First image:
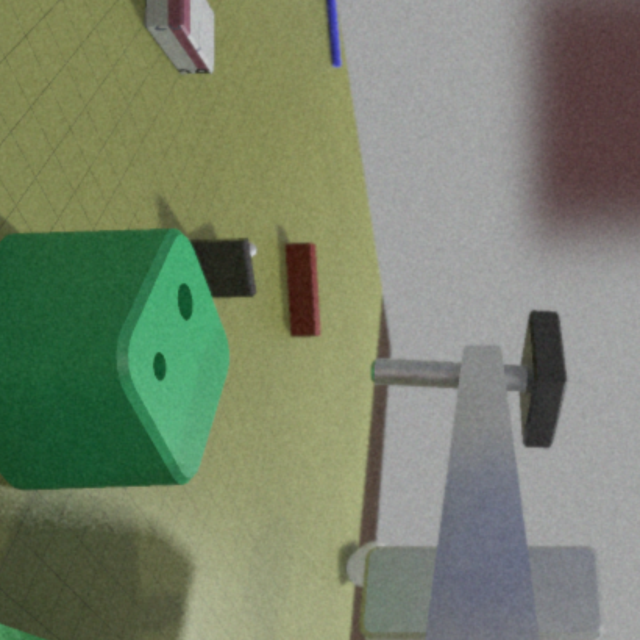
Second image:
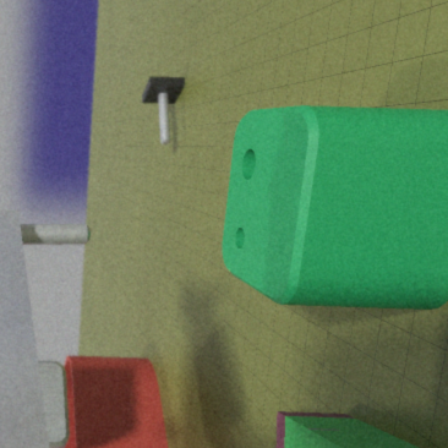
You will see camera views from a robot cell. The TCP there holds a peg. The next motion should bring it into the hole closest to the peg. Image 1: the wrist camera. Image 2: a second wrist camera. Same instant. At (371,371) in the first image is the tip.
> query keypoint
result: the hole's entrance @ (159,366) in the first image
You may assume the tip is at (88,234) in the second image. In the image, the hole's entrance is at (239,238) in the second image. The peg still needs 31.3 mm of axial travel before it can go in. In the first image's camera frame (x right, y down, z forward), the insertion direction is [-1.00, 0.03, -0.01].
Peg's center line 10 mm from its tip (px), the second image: (39,234)
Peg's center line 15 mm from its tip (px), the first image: (469,375)
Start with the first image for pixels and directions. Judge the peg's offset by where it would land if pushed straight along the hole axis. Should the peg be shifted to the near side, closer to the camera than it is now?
Yes
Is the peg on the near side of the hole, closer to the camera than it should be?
No
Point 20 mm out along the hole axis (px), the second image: (141,234)
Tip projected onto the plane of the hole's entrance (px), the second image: (245,239)
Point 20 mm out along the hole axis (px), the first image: (293,362)
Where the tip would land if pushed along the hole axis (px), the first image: (166,377)
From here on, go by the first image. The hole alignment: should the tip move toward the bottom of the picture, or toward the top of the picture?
Up
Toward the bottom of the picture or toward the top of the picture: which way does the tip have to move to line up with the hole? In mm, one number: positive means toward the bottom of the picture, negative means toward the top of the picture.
-2
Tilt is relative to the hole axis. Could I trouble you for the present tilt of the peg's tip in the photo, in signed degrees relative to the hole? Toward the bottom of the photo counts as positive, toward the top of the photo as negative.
-5°
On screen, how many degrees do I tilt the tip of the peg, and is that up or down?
5°, down
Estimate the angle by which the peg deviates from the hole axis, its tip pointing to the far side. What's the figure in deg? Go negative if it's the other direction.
-3
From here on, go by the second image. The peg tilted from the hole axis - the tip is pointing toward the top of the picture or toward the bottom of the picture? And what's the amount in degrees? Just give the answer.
Up, 2 degrees
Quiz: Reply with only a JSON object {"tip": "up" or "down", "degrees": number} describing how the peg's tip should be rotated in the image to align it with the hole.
{"tip": "down", "degrees": 2}
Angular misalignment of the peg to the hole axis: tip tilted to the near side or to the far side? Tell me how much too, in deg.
Far side, 5 degrees
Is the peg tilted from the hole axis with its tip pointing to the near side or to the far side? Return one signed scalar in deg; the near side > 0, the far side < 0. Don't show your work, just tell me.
-5
